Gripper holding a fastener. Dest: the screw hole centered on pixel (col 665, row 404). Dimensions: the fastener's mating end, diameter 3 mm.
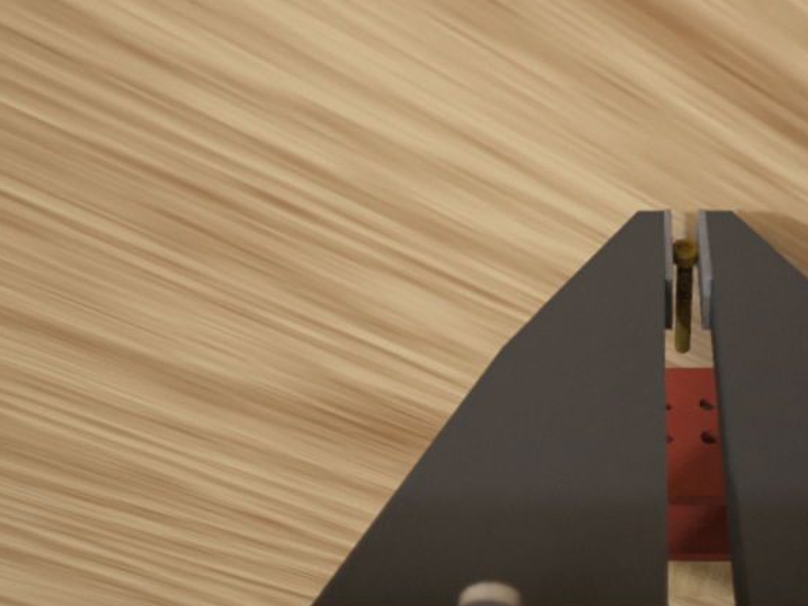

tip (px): (682, 347)
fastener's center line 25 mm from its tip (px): (685, 253)
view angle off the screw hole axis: 43°
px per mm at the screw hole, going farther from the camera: 3.8
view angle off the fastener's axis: 38°
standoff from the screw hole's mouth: 15.0 mm
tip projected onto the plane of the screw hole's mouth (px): (681, 403)

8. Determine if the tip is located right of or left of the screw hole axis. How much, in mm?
right, 3.2 mm

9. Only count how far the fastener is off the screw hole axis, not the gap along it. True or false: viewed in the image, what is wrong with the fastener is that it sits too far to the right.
True

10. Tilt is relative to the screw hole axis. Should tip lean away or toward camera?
toward

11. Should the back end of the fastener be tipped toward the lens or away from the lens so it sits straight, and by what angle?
Away from the lens, 9°
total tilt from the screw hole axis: 9°
